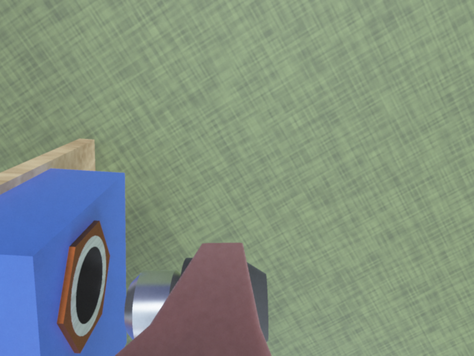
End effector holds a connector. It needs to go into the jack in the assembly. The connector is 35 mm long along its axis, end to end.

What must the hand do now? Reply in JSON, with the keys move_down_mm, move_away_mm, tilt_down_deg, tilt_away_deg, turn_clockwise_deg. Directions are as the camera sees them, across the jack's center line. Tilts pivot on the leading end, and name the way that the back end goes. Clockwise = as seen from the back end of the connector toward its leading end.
{"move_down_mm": -5.1, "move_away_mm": -3.5, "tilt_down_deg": 4, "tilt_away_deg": 4, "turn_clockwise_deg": 0}
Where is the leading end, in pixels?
(132, 307)
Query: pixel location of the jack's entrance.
(90, 284)
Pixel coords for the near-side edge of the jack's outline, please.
(77, 282)
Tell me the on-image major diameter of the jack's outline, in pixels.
78
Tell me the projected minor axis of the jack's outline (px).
24
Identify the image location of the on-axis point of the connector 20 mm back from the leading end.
(209, 307)
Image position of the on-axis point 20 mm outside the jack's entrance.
(169, 288)
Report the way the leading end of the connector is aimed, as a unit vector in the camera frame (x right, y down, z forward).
[-1.00, 0.02, 0.03]
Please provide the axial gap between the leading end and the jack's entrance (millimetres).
10.5
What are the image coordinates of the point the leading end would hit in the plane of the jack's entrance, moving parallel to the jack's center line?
(91, 305)
